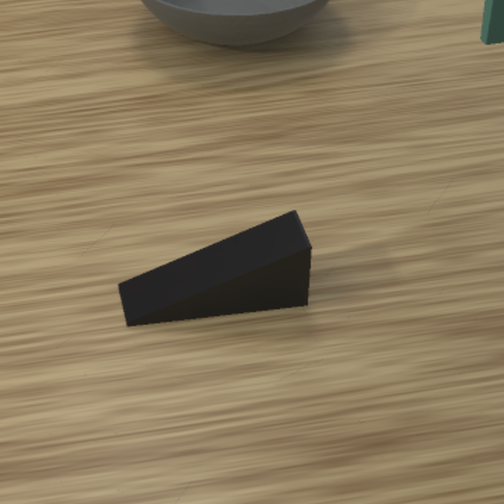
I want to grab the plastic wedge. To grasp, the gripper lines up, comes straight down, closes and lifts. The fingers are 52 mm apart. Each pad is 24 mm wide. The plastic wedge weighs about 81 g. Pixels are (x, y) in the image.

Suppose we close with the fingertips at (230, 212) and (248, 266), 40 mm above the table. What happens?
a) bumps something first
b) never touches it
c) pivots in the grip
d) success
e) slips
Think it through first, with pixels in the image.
Way in: clear.
Between the pads: nothing. They close 6 mm short of it.
Answer: b
